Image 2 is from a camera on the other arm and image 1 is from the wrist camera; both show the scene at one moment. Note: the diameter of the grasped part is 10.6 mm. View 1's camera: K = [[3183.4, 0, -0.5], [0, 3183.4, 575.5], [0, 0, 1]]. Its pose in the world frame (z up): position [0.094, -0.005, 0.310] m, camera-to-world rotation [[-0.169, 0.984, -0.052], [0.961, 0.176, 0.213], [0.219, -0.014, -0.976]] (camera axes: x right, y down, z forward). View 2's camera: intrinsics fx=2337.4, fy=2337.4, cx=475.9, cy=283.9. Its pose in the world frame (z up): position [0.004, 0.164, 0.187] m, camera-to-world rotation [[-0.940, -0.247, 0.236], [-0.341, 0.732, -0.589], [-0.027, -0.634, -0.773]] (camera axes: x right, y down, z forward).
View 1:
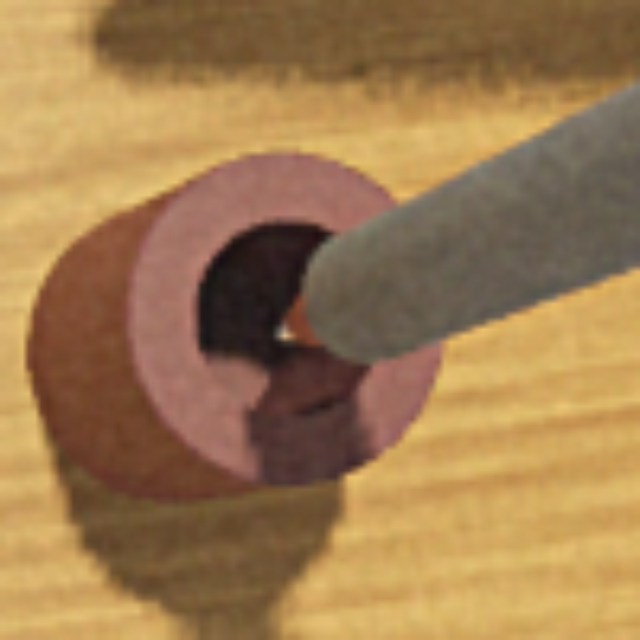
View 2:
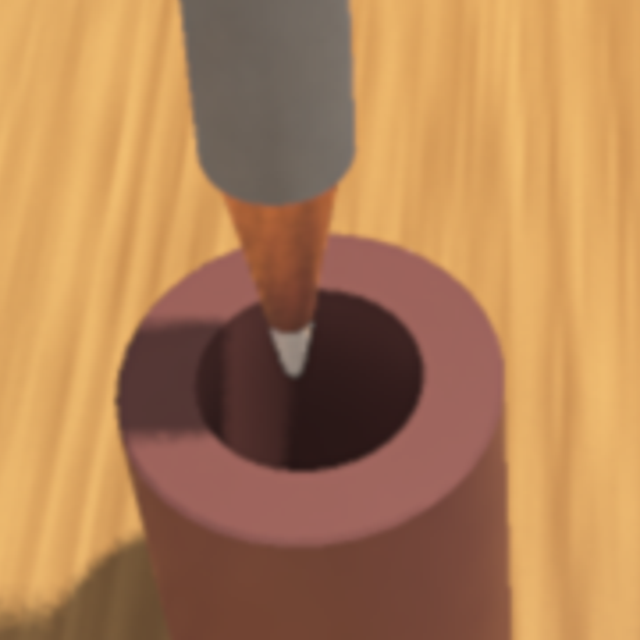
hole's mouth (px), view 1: (289, 318)
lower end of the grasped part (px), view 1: (284, 332)
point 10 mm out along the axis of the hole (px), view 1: (326, 306)
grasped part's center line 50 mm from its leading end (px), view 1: (482, 245)
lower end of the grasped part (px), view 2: (293, 369)
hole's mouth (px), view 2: (309, 377)
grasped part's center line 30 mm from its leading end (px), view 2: (270, 75)
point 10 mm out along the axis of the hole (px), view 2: (298, 291)
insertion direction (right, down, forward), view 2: [0.03, 0.63, 0.77]
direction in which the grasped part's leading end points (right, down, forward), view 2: [-0.01, 0.65, 0.76]
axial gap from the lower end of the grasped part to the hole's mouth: 0 mm
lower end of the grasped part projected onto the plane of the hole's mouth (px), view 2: (294, 370)
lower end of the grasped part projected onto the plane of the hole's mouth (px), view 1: (283, 332)
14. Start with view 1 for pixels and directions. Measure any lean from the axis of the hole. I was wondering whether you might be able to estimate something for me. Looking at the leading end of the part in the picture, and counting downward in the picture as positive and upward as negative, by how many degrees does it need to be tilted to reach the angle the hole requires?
-2°
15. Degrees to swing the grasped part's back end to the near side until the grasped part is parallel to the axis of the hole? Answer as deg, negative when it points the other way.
-1
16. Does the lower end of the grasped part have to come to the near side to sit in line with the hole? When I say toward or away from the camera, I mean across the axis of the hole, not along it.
no
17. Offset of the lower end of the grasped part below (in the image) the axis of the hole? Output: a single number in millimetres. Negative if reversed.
+1
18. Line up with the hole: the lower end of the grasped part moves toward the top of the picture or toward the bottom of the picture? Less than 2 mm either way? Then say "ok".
ok
